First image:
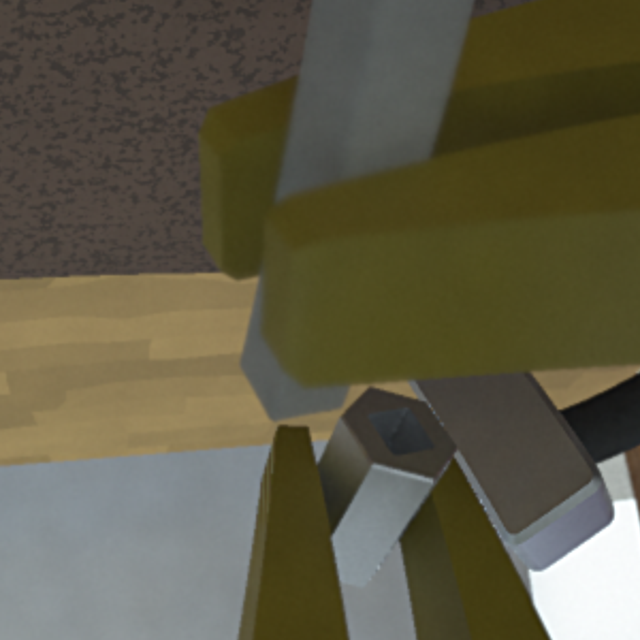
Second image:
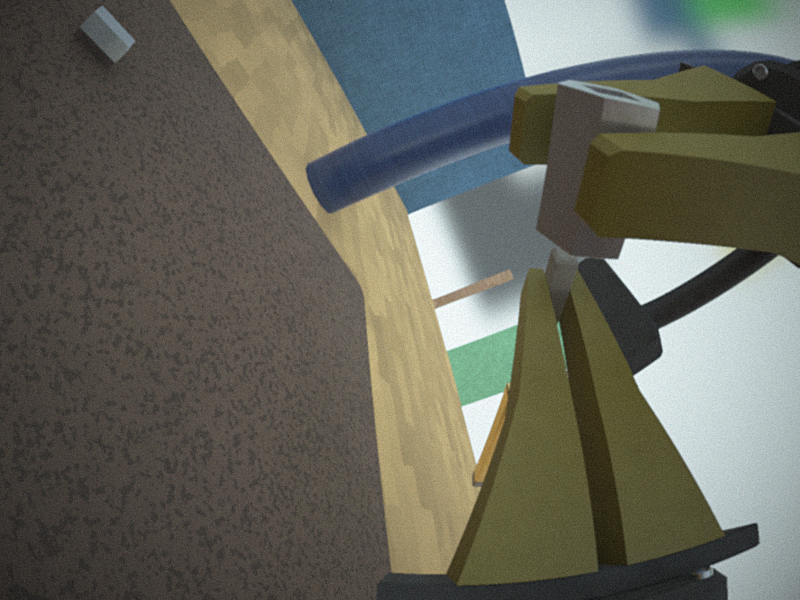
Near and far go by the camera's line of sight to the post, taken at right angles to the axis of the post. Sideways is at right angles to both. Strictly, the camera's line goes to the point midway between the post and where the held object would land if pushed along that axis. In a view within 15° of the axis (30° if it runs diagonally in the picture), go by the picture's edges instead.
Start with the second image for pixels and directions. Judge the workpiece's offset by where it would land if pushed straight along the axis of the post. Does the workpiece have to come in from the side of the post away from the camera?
No
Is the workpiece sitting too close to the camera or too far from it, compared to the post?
Too close
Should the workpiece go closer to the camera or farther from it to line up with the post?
Farther
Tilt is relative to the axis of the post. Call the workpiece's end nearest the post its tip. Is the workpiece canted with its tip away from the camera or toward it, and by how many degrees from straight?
Tip toward the camera, 4°
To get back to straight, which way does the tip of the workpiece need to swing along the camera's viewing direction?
Away from the camera
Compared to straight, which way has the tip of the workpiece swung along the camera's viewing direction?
Toward the camera
